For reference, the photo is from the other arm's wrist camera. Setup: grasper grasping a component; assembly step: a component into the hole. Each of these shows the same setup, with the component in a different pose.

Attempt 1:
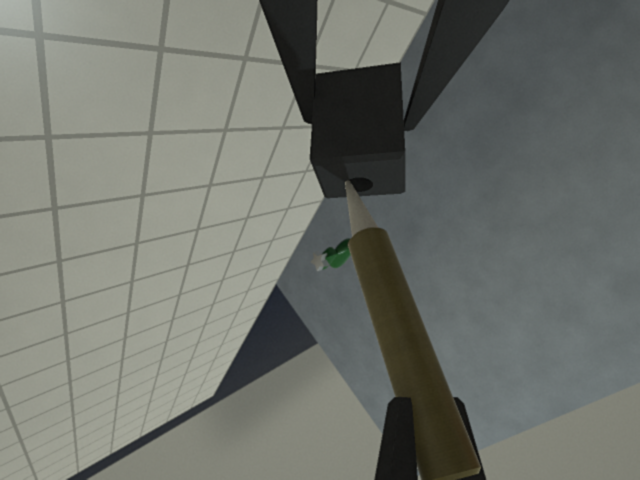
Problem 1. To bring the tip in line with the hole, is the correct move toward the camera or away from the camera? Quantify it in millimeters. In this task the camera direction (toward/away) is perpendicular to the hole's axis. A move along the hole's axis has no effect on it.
Away, 2 mm

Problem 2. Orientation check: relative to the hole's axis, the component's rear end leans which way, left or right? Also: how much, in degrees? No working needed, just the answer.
Right, 15 deg

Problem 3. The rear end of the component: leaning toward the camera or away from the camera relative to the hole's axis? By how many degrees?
Toward, 12 deg

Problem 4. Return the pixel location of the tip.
[347, 182]

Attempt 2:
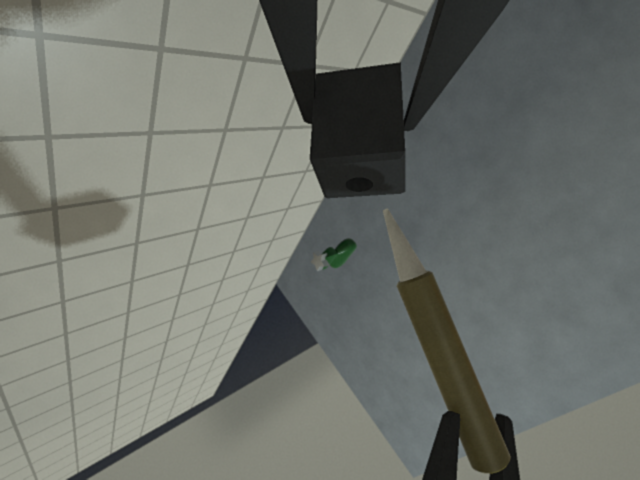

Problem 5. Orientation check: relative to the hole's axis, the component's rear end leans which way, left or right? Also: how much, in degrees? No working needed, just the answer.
Right, 22 deg

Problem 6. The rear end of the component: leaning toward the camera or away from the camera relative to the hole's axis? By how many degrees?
Away, 21 deg

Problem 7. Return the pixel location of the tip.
[385, 209]

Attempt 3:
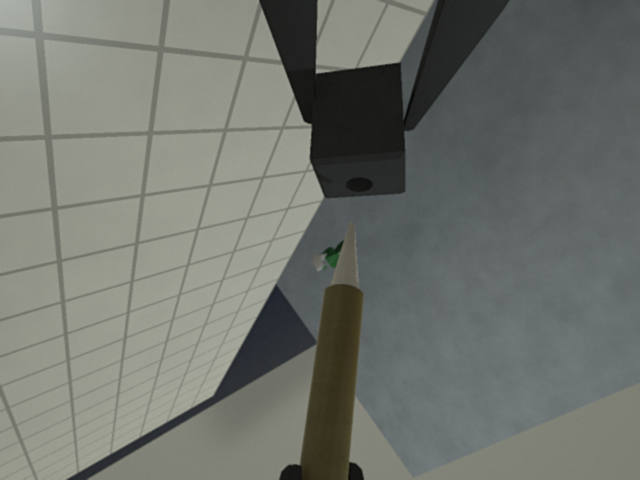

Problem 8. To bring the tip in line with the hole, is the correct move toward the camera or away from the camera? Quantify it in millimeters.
Toward, 3 mm

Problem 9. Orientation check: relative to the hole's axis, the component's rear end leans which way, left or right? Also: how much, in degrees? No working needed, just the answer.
Left, 5 deg

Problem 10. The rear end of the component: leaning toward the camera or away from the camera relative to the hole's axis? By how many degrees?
Toward, 4 deg

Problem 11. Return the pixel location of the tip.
[352, 223]

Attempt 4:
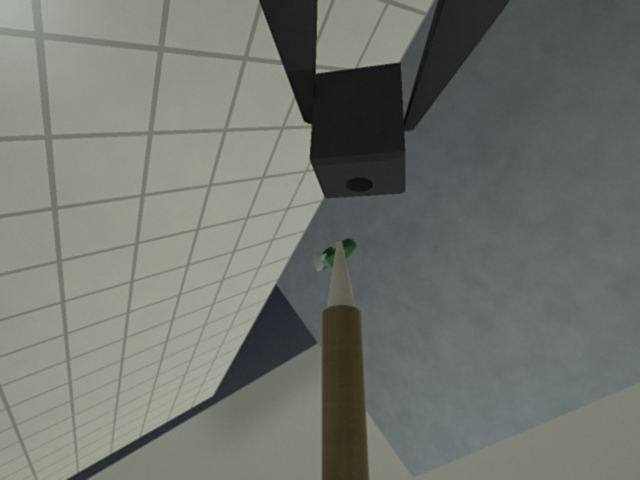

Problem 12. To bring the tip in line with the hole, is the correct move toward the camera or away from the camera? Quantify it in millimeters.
Toward, 8 mm

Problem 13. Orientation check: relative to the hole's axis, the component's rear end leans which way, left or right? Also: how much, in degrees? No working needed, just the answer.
Right, 3 deg

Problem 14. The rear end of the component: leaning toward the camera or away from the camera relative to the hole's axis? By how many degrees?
Toward, 4 deg

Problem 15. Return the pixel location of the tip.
[339, 242]

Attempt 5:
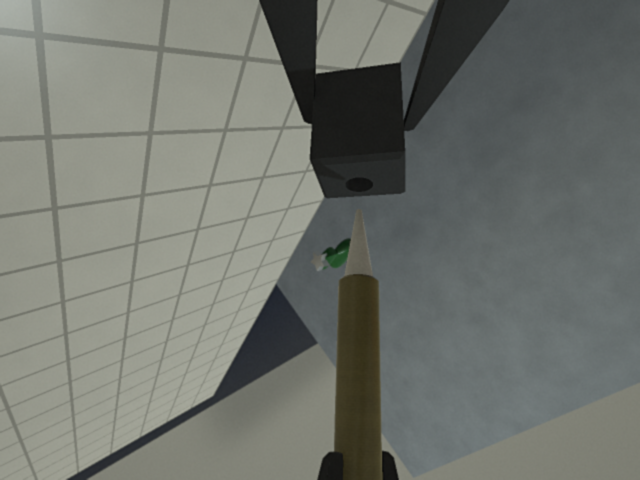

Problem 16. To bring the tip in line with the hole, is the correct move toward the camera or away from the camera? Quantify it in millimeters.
0 mm

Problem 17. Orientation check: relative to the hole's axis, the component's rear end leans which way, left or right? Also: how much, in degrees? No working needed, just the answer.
0 deg

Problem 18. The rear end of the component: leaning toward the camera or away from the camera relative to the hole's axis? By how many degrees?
0 deg

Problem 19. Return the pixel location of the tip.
[359, 210]

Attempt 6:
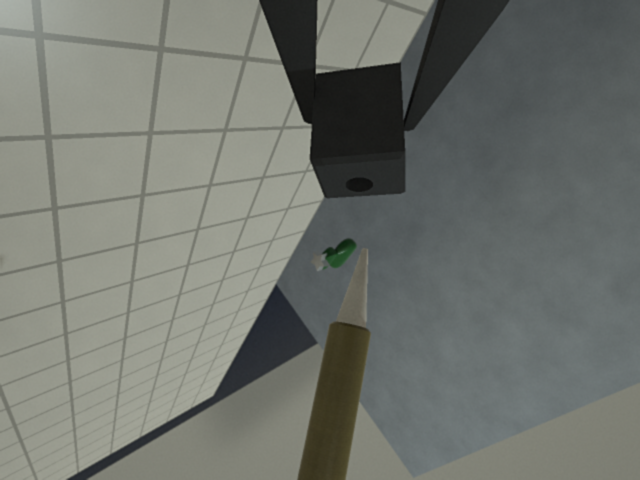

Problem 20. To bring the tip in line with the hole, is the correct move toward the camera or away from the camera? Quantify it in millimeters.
Away, 3 mm

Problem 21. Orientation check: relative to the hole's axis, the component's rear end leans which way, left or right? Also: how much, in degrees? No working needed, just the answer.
Left, 10 deg

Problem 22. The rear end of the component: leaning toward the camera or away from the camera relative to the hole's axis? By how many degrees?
Away, 4 deg

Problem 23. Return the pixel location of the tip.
[365, 249]

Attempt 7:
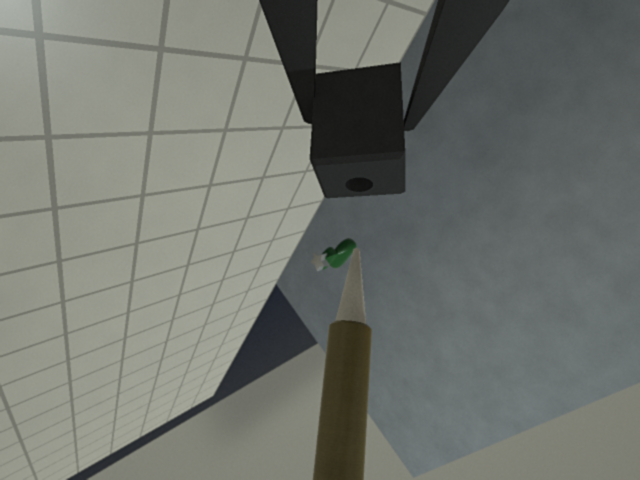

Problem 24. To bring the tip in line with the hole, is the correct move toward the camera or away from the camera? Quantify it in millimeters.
Away, 2 mm

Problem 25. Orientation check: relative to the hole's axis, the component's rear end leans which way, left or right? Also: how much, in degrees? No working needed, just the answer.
Left, 4 deg

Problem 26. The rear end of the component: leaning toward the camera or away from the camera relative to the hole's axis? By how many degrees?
Toward, 3 deg

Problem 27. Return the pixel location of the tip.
[356, 249]
